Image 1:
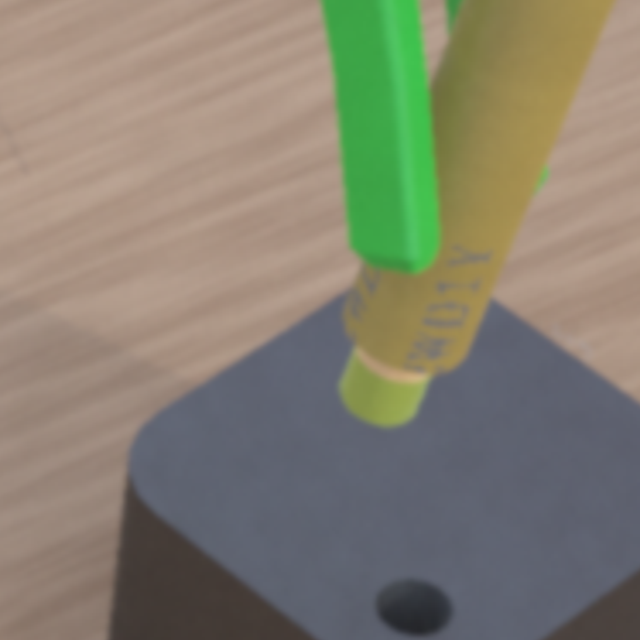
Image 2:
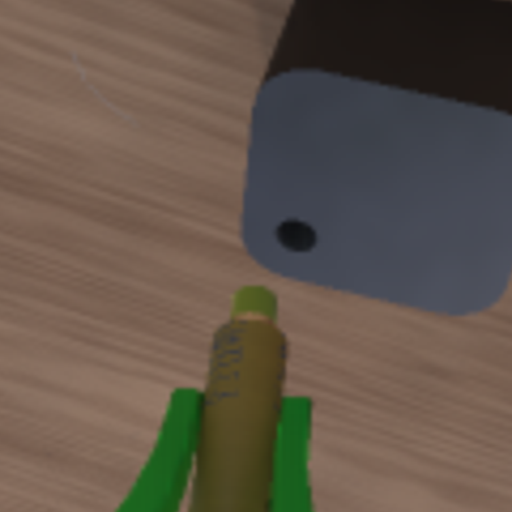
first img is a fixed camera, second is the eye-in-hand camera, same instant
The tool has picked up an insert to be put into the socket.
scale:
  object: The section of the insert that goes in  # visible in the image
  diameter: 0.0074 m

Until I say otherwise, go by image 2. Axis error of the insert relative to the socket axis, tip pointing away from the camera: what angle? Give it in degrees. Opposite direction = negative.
-4

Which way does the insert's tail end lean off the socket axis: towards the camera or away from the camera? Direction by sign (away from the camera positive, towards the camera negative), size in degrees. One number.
4

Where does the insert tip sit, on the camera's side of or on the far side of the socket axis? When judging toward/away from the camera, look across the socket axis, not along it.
camera's side

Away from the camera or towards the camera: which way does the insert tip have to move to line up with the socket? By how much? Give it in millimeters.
away, 6.7 mm

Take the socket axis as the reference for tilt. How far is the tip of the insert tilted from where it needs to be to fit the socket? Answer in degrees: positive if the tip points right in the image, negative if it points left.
-9°
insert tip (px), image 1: (377, 399)
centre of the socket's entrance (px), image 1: (414, 607)
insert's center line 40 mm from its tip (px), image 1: (516, 54)
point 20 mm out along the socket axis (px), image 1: (443, 460)
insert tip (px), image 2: (255, 299)
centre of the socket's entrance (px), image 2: (296, 236)
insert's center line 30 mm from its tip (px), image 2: (236, 458)
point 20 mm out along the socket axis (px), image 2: (270, 315)
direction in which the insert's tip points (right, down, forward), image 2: [0.07, -0.82, 0.57]
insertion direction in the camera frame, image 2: [0.21, -0.74, 0.64]
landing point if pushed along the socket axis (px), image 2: (287, 203)
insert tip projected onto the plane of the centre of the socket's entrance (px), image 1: (345, 578)
